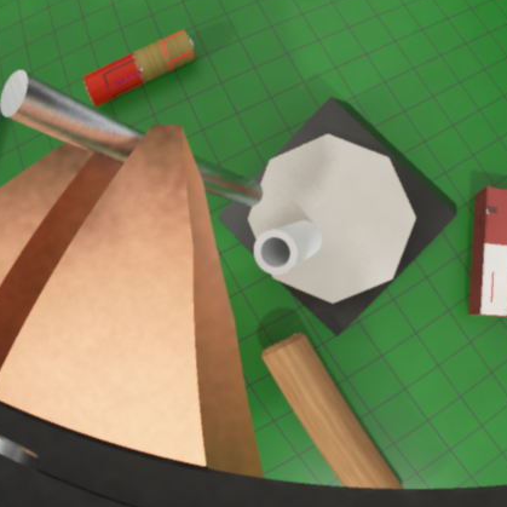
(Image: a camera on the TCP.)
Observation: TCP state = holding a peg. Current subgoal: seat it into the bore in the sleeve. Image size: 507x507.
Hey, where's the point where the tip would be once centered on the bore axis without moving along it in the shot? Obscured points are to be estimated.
[263, 257]

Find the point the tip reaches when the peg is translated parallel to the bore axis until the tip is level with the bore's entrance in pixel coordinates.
[263, 193]

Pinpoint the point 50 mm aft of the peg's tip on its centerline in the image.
[121, 142]

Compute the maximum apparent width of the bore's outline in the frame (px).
31 px

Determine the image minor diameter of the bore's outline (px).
29 px

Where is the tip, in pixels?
[251, 193]

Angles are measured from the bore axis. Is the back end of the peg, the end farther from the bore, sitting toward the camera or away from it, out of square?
Away from it

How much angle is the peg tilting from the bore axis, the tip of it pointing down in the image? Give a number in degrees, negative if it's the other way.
12

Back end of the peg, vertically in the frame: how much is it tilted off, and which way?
12°, up

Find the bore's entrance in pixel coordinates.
[275, 252]
